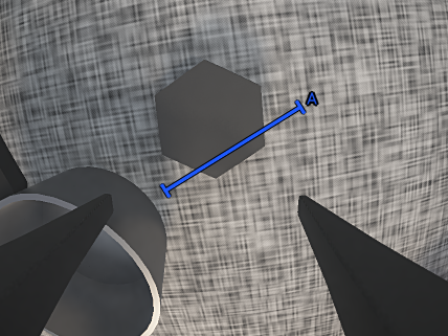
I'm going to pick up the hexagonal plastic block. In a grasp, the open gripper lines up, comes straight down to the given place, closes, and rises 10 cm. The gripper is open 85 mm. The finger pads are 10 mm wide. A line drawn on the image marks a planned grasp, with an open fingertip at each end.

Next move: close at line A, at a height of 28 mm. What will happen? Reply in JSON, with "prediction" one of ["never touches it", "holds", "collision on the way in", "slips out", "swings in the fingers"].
{"prediction": "never touches it"}
